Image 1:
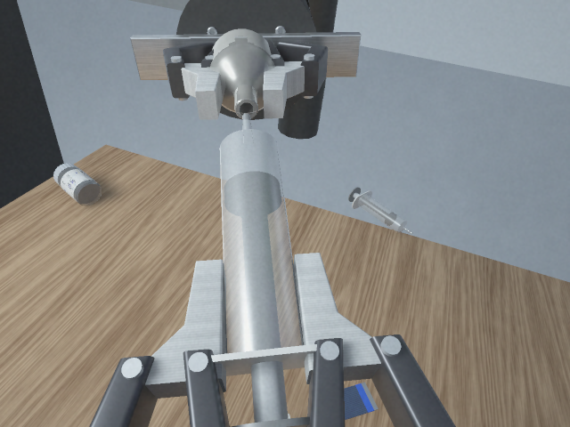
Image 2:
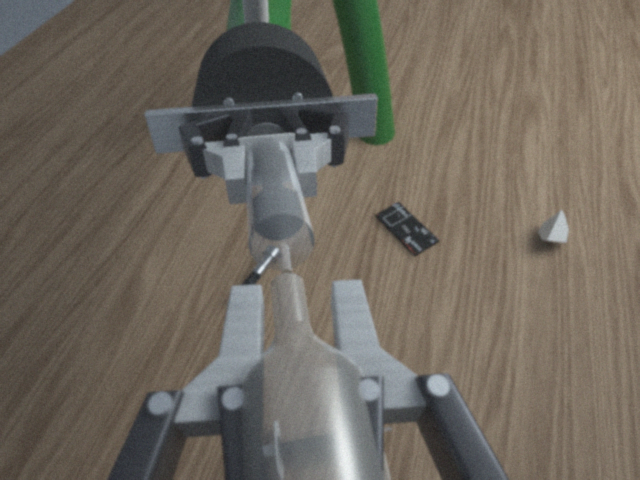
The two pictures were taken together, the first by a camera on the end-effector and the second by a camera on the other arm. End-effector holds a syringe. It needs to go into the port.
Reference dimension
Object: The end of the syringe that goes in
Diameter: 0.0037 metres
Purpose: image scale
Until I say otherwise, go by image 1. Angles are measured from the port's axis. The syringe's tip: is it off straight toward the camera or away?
Toward, by 20°.
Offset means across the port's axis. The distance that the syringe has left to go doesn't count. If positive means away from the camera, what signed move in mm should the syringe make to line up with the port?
-1 mm
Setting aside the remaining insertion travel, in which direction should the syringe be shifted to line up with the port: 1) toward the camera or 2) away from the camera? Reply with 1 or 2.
1
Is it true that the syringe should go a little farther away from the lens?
No
